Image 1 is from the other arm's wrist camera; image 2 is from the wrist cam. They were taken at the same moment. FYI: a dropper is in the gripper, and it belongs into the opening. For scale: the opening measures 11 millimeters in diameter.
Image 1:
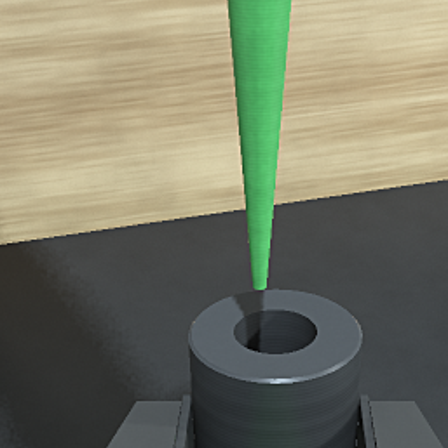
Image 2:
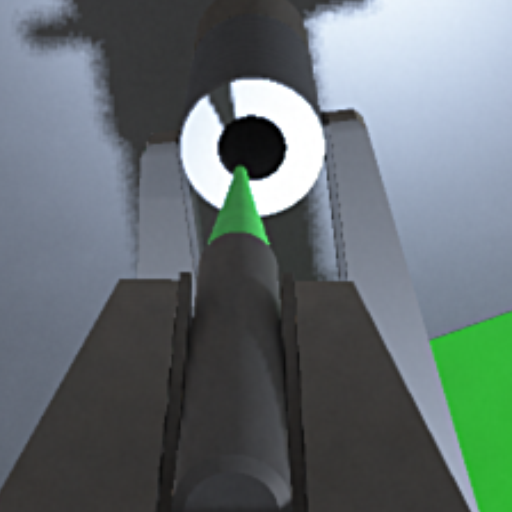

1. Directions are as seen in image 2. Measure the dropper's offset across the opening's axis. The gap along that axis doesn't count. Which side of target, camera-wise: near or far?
Far.
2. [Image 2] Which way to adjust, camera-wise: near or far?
Near.
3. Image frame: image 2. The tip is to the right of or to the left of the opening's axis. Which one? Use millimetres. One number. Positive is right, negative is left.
-1.8
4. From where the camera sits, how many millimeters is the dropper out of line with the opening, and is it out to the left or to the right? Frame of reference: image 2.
1.8 mm, to the left
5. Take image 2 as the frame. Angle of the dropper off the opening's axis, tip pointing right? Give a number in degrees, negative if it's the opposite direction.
0
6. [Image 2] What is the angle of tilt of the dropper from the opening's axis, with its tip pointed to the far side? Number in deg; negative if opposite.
4
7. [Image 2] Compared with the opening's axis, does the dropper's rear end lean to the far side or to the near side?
Near side
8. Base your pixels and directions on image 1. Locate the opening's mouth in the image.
(275, 331)
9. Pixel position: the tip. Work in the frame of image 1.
(259, 286)
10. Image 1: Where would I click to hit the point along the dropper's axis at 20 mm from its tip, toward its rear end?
(259, 134)
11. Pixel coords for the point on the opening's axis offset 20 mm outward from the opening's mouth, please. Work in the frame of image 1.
(275, 192)
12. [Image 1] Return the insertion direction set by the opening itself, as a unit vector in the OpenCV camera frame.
[0.00, 0.83, 0.55]
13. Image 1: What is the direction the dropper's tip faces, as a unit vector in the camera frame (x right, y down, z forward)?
[-0.01, 0.87, 0.49]
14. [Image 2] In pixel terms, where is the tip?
(240, 171)
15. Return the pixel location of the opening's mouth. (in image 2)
(252, 148)
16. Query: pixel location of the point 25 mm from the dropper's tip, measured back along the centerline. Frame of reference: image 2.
(239, 219)
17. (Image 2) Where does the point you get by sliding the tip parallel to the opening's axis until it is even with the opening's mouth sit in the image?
(240, 156)
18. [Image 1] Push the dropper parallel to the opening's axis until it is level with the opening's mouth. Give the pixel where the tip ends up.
(260, 335)
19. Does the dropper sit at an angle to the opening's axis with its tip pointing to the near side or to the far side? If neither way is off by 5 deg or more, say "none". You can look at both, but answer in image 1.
none
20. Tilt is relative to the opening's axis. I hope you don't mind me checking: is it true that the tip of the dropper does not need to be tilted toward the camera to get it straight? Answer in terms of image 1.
Yes
